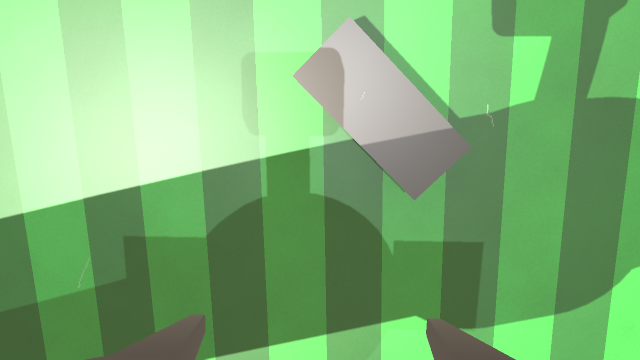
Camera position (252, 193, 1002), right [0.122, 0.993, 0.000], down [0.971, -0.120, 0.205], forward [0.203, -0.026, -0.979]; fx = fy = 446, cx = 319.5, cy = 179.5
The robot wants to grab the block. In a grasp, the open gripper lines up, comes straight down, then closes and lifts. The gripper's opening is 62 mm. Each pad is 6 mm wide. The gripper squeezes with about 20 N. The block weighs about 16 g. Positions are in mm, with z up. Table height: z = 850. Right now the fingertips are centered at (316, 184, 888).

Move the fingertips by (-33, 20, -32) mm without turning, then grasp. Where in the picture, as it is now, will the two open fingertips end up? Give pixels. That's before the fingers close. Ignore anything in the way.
(271, 177) and (456, 180)

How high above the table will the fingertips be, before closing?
5 mm

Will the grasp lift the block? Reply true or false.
false
